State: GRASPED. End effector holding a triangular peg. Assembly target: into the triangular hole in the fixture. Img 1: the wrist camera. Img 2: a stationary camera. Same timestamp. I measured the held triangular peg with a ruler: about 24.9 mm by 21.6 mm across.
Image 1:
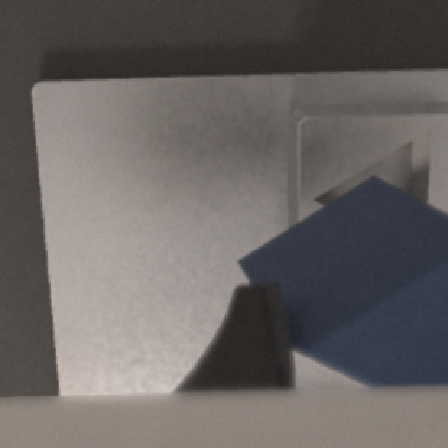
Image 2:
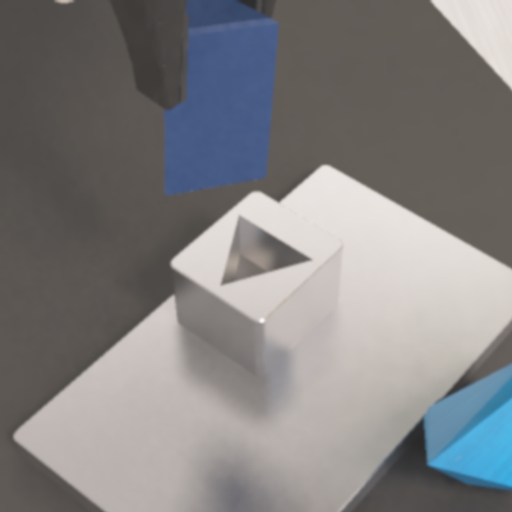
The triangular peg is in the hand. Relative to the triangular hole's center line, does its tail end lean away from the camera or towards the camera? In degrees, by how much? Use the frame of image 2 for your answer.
Away, 5 degrees
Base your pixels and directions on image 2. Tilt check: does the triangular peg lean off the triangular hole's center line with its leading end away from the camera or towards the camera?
Towards
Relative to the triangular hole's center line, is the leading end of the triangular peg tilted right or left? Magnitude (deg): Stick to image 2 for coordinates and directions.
Left, 4 degrees
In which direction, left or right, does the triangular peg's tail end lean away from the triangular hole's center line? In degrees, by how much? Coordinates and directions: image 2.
Right, 4 degrees
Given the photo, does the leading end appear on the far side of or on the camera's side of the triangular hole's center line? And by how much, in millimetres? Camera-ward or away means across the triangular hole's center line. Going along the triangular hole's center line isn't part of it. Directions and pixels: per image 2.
Camera's side, 14.0 mm
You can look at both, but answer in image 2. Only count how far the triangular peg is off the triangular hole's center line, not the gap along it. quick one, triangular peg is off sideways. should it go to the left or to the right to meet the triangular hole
to the right
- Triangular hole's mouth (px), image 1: (389, 197)
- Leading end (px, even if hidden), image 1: (325, 254)
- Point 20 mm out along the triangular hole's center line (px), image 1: (410, 217)
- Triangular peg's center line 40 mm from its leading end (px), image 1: (406, 334)
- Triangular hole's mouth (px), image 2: (257, 252)
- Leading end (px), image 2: (206, 171)
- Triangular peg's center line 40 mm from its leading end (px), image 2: (211, 20)
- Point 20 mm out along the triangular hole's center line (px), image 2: (256, 201)
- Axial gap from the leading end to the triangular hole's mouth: 44.9 mm
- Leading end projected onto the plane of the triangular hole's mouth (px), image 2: (214, 292)
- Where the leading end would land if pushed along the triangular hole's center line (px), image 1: (299, 201)
